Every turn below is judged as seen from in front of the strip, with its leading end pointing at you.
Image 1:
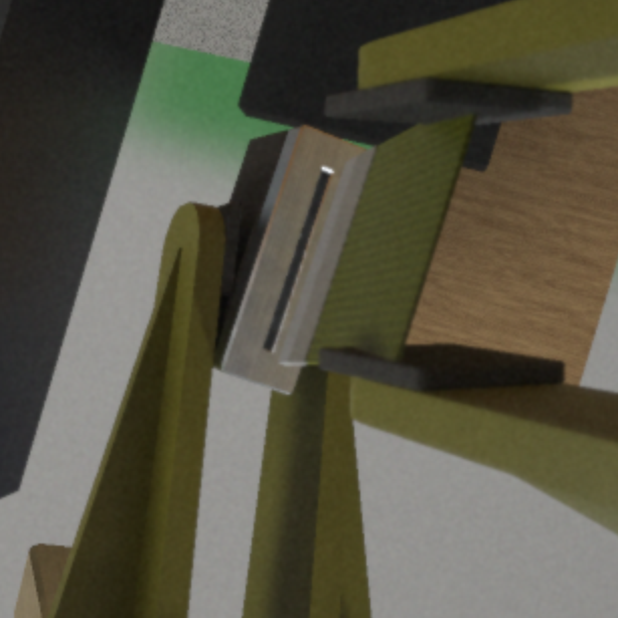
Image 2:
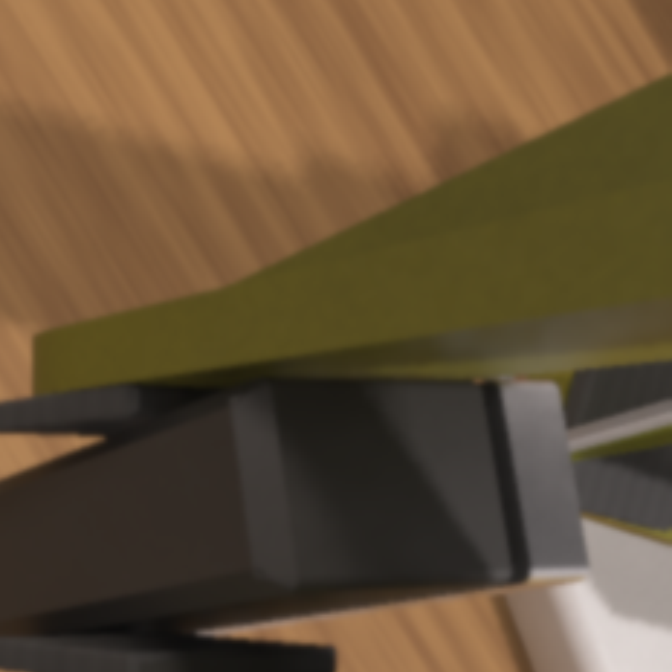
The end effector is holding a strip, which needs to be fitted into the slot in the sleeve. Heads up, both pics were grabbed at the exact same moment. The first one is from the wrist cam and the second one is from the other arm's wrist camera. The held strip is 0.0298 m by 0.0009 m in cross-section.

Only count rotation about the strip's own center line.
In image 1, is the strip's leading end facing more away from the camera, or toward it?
Away
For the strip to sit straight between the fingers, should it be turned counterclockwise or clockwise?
Clockwise
